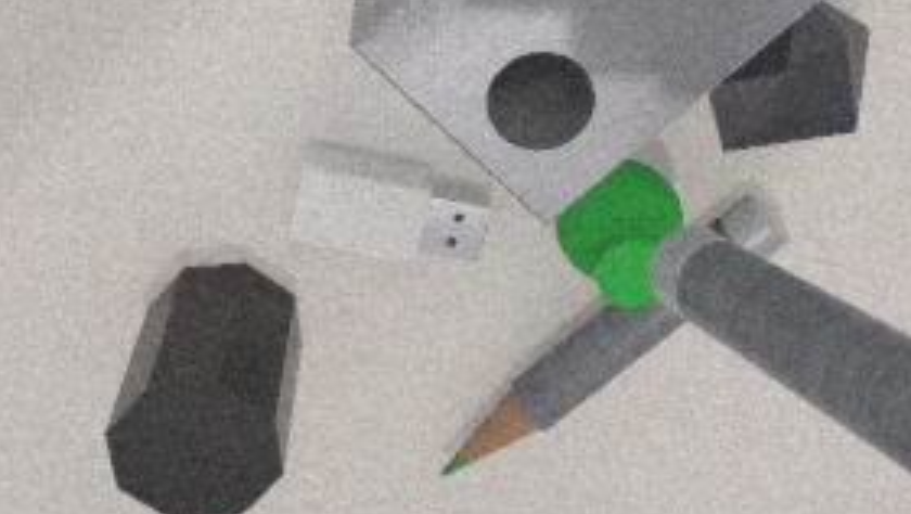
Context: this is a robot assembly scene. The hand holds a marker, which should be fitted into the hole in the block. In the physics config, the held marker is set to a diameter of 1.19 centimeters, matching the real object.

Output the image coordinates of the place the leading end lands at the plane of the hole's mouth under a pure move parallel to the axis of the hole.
[680, 254]
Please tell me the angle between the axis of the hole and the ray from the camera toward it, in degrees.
26.5 degrees
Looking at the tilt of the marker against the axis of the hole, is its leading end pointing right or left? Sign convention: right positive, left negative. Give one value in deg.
-20.3
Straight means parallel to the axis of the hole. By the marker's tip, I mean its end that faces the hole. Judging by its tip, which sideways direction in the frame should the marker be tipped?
Right
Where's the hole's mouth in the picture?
[540, 101]
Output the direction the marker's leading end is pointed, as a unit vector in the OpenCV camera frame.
[-0.33, -0.11, 0.94]
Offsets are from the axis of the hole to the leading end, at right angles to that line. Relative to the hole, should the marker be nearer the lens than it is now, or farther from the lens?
Nearer
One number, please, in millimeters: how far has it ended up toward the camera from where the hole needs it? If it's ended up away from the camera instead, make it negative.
-28.7 mm
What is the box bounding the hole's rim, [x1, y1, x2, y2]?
[486, 51, 595, 150]
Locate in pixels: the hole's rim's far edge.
[555, 148]
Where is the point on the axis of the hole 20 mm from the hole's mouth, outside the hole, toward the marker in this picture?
[556, 177]
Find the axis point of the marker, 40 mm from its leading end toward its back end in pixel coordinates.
[867, 375]
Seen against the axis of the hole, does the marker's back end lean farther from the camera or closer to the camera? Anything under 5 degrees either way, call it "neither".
Closer
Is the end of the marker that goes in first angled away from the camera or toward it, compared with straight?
away
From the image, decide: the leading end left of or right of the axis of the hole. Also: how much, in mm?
Right, 12.2 mm
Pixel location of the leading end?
[684, 265]
